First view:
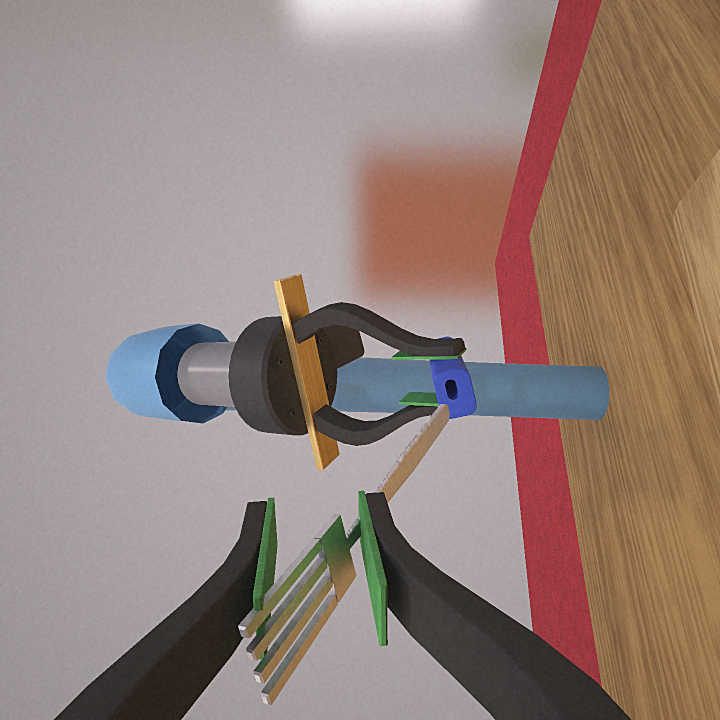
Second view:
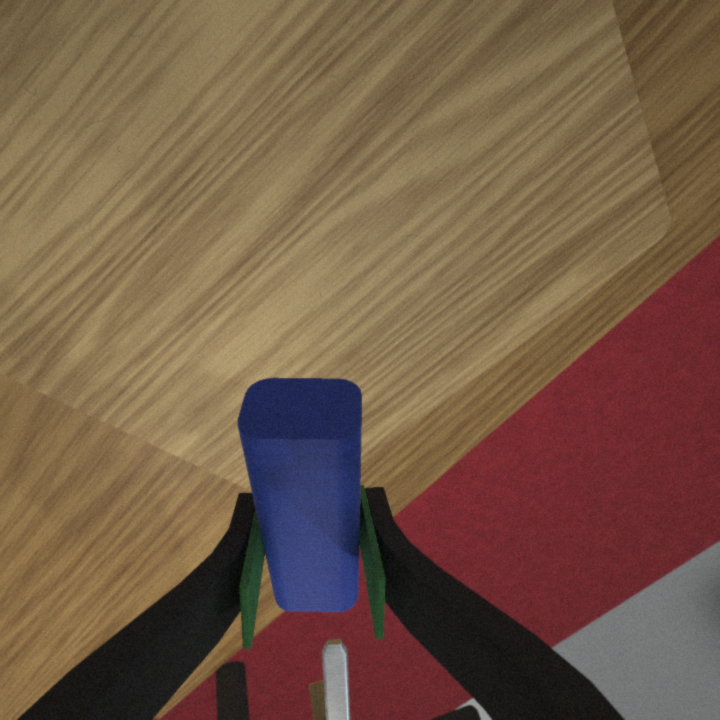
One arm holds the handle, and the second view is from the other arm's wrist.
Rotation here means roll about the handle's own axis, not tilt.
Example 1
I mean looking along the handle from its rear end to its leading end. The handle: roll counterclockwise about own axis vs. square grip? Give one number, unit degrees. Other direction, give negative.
+14
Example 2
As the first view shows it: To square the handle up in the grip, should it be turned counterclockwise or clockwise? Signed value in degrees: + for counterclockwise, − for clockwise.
-14
